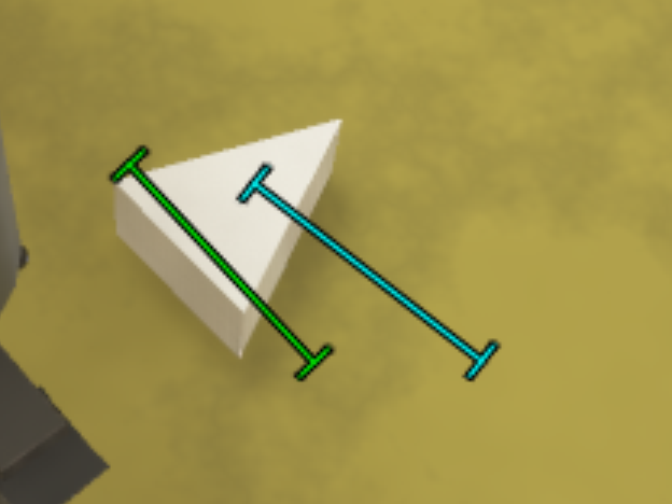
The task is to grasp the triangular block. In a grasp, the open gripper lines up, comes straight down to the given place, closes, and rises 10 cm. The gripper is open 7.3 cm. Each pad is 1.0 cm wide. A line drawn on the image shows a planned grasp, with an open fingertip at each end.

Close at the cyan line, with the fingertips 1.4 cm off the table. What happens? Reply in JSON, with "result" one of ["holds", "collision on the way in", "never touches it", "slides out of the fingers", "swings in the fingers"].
{"result": "collision on the way in"}
